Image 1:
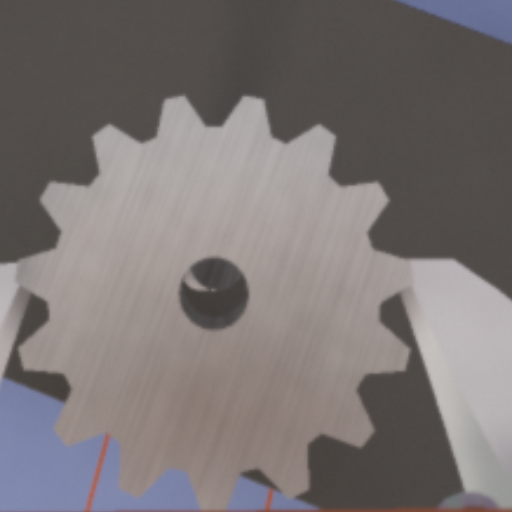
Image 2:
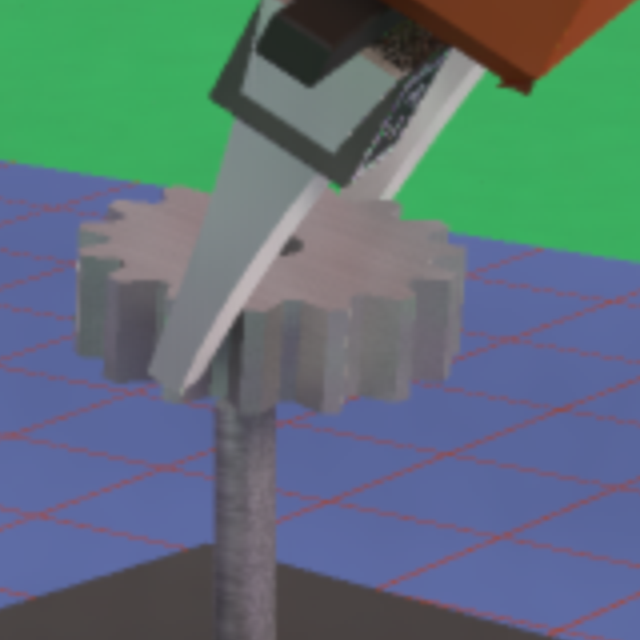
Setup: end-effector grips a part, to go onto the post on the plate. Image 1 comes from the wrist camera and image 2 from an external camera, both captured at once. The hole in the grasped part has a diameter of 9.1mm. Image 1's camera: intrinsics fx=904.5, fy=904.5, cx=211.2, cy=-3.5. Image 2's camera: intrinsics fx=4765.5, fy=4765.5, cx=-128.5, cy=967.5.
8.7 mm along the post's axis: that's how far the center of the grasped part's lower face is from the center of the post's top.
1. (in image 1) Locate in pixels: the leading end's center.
(214, 284)

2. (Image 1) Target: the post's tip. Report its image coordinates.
(217, 261)

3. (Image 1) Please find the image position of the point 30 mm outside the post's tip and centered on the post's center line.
(232, 254)

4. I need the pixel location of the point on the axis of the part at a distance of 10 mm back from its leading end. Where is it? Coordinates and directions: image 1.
(214, 290)

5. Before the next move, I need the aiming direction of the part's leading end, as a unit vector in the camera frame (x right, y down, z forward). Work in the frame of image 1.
[0.01, 0.22, 0.97]

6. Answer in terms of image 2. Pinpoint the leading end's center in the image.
(264, 344)

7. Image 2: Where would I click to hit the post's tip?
(244, 403)

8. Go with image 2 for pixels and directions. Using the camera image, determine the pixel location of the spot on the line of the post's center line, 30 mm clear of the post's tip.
(244, 185)

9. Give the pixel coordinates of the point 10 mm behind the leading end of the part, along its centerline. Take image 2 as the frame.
(269, 274)

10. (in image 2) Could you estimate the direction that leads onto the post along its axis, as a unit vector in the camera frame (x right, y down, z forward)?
[0.03, 0.93, 0.38]

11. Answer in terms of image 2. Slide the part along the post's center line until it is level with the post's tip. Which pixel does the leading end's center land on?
(265, 407)

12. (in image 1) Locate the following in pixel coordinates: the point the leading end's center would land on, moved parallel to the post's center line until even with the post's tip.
(211, 284)

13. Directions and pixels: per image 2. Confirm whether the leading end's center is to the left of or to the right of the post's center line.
right

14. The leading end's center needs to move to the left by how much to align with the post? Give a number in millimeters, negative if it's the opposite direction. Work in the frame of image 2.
2.7

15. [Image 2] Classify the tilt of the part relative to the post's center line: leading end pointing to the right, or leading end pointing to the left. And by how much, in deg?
3.1° left

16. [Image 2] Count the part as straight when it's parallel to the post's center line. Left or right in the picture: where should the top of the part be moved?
Left

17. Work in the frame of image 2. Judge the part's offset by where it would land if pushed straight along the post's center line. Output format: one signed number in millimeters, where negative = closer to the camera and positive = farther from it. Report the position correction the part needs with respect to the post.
2.1

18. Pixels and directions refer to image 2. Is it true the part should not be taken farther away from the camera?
No

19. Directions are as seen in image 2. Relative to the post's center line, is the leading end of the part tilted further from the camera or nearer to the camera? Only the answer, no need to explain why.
further

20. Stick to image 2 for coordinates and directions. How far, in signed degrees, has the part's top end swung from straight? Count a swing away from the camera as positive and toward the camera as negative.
-5.6°

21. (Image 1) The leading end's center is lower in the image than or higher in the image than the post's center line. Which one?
lower

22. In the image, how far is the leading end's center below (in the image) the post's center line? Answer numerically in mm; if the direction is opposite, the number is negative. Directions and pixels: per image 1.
3.3

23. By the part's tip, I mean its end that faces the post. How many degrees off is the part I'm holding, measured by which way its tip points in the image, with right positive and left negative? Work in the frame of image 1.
3.9°
